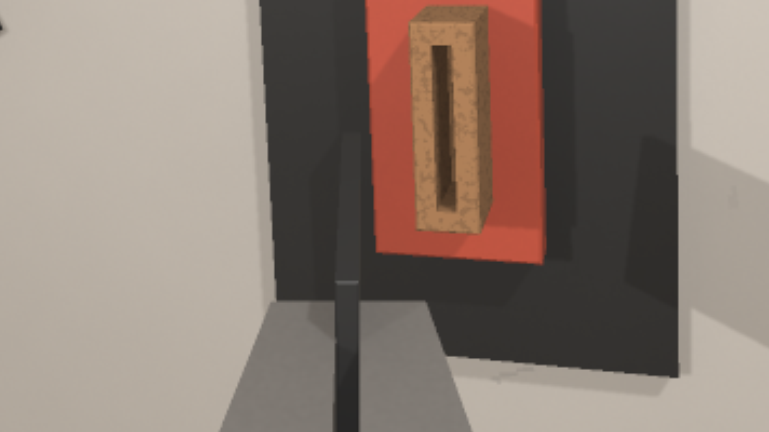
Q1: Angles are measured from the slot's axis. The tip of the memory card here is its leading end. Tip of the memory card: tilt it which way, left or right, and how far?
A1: 15° to the right

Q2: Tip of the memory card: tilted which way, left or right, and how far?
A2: 15° to the left

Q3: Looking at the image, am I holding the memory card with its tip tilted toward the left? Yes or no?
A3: Yes

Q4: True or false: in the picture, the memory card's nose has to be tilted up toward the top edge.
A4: False

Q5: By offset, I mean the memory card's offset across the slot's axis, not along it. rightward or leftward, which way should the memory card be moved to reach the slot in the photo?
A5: rightward

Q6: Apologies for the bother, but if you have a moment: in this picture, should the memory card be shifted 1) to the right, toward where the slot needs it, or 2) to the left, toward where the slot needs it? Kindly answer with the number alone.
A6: 1

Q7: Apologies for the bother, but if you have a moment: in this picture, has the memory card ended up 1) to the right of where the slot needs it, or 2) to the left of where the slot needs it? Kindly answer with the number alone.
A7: 2

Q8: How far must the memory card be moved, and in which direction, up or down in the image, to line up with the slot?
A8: 2.7 mm up

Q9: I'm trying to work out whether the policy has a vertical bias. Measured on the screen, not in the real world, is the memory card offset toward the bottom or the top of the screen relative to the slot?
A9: Bottom

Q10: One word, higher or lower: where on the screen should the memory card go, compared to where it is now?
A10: higher

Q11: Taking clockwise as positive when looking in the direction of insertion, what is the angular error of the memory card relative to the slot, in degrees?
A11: 3°
